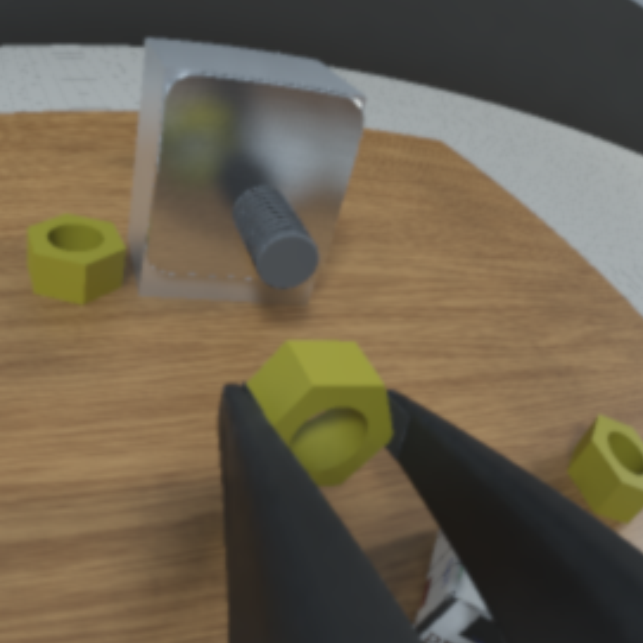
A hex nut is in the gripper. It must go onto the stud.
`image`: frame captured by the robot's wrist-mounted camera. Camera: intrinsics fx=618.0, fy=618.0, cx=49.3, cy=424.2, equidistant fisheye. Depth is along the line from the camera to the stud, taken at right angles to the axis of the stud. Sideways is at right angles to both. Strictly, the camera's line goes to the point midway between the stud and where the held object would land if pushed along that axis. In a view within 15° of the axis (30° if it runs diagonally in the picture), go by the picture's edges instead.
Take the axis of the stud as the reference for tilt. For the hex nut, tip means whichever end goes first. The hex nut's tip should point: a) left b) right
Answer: b
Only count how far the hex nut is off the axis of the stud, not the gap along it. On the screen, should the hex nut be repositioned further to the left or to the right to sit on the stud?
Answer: It should be repositioned further to the right.
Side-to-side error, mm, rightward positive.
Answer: -11 mm
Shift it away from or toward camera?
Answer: Toward
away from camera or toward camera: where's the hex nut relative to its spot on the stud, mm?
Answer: away from camera, 7 mm
